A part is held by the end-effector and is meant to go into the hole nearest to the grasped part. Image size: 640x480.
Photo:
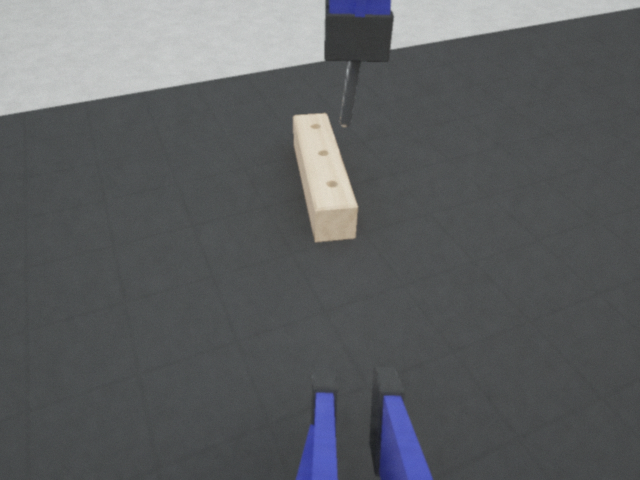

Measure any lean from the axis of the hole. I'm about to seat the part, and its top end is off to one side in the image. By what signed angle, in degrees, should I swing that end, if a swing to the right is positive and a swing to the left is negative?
-5°
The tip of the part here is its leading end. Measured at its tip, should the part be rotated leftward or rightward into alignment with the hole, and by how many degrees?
Rightward, 5°
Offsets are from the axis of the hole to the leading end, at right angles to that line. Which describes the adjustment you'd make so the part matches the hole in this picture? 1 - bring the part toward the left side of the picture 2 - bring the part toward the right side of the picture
1
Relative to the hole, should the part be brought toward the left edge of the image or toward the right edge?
It should be brought toward the left edge.
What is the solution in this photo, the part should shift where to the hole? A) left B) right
A
